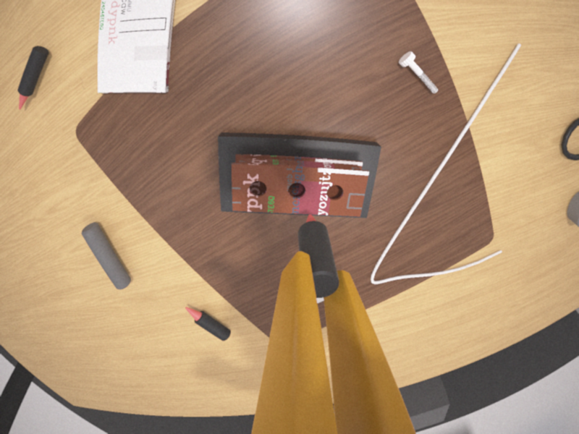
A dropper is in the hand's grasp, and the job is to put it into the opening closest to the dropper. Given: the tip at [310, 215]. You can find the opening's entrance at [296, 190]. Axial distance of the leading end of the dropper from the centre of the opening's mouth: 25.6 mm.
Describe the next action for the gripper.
Move the dropper 6.1 mm to the left and 4.7 mm nearer to the camera. Then slide it straight in.
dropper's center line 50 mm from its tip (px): [318, 274]
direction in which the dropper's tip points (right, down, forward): [-0.02, -0.51, 0.86]
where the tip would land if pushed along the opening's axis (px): [307, 195]
